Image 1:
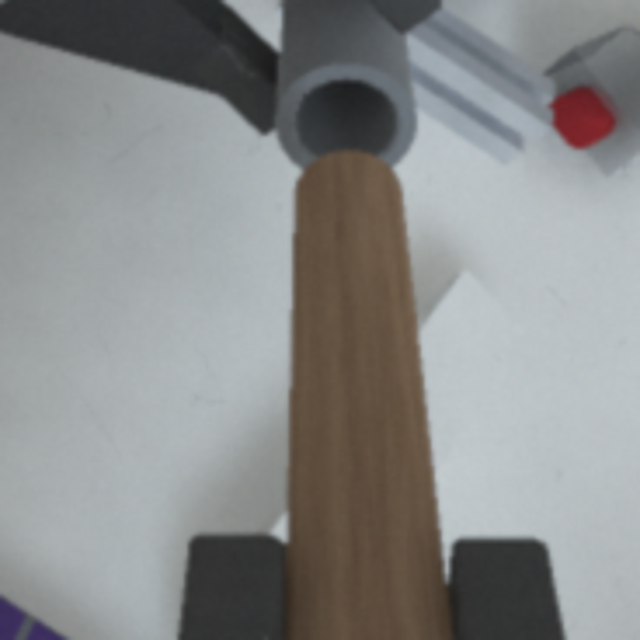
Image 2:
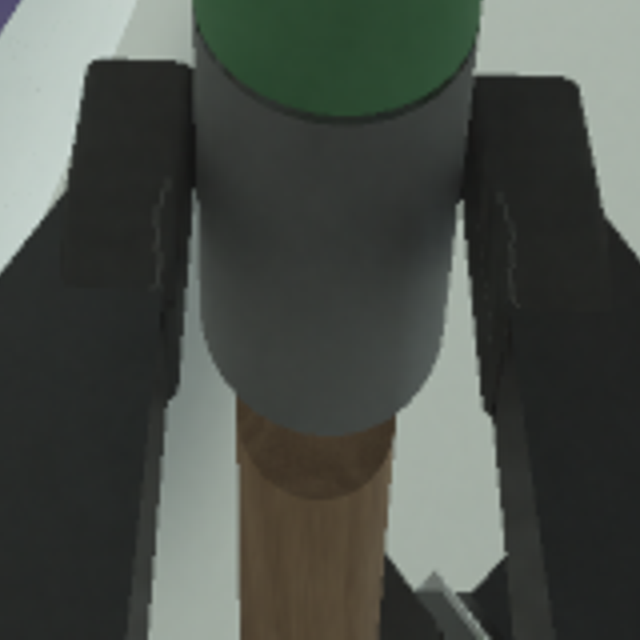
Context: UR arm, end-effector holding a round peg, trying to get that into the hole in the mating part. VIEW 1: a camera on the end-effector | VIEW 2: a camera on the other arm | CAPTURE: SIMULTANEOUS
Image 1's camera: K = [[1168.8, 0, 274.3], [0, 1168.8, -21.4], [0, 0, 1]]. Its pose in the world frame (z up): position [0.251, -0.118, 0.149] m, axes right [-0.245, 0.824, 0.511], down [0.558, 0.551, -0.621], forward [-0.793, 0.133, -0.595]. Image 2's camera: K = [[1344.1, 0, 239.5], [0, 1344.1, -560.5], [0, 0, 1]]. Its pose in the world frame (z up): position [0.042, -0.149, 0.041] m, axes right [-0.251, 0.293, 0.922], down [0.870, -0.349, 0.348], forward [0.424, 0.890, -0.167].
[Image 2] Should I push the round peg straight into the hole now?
Yes. It's lined up and straight, so push it straight in.
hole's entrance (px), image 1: (345, 124)
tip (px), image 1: (348, 195)
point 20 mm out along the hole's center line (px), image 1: (349, 222)
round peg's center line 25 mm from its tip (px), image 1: (355, 351)
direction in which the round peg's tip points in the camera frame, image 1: [0.03, -0.45, 0.89]
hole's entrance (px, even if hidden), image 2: (321, 299)
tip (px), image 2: (316, 407)
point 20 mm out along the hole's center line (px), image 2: (315, 443)
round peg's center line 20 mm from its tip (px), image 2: (311, 533)
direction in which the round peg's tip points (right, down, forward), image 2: [-0.01, -0.89, -0.46]
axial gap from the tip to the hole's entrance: 0.0149 m
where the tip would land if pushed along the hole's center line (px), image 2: (320, 298)
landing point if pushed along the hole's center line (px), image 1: (345, 125)

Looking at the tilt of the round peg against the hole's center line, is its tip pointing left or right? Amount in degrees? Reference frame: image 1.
0°

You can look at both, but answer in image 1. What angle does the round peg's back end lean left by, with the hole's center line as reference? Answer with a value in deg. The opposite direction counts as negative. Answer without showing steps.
0
